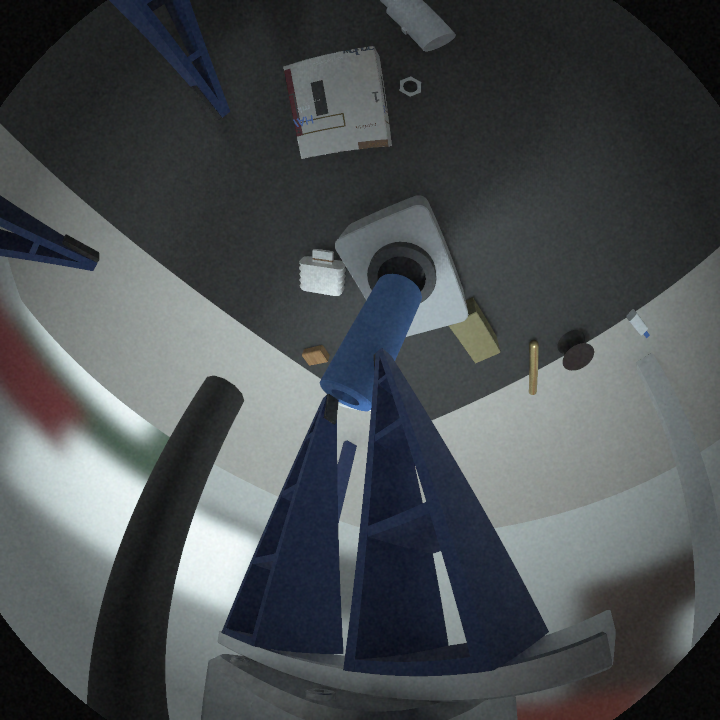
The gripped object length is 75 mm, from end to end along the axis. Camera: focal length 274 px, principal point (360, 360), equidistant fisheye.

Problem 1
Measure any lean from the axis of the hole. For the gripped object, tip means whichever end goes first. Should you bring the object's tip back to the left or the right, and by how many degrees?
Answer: The left, 13°
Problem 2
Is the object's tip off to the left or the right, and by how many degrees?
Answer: The right, 13°
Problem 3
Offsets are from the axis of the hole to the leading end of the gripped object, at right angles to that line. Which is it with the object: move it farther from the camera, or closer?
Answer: Move it closer to the camera, 5.8 mm.
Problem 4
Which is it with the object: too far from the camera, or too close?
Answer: Too far from the camera, 5.8 mm.
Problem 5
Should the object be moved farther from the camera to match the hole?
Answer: No
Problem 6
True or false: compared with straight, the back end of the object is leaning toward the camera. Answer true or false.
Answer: false
